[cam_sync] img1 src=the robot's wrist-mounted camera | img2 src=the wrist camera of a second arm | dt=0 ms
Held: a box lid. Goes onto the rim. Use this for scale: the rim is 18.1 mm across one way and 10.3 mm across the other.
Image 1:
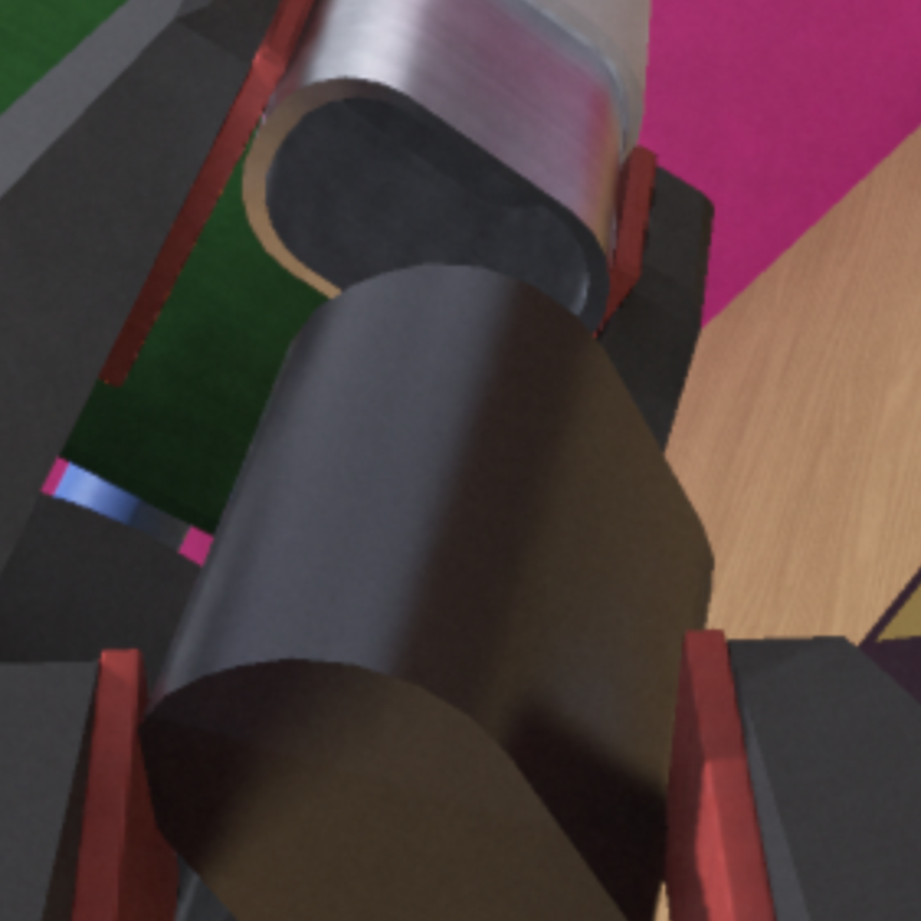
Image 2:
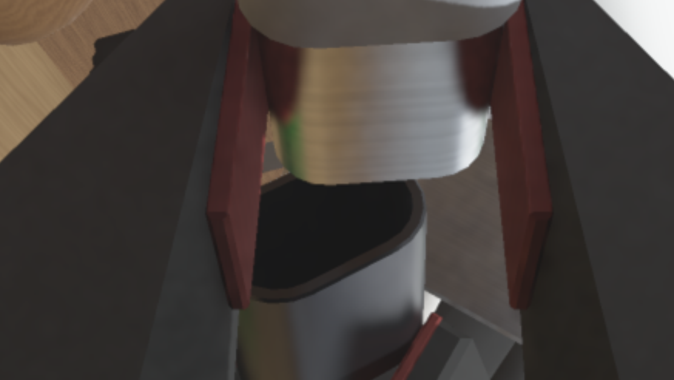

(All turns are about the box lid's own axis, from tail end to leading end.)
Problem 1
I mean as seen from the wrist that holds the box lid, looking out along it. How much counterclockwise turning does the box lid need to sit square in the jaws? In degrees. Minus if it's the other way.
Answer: -29.4

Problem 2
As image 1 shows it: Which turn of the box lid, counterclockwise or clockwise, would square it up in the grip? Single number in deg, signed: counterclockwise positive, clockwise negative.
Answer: -29.4

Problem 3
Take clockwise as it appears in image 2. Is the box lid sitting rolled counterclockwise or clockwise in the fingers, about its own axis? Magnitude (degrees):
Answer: 29.4 deg clockwise

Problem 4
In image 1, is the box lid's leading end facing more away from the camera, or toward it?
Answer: Away

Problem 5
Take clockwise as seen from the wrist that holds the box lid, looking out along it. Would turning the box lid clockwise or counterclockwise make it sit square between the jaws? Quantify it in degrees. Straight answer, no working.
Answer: 29.4 deg clockwise

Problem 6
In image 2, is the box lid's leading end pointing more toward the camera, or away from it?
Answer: Toward
